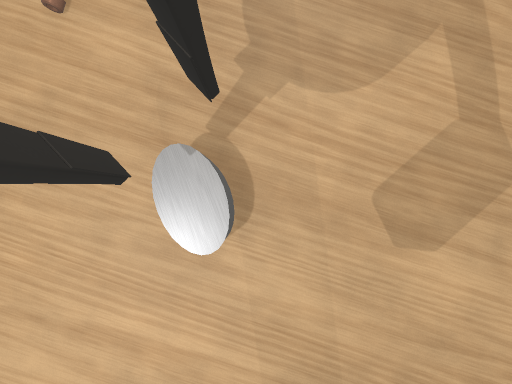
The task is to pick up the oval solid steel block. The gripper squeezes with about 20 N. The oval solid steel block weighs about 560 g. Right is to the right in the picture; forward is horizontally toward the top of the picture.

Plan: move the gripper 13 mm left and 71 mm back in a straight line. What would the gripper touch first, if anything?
Nothing
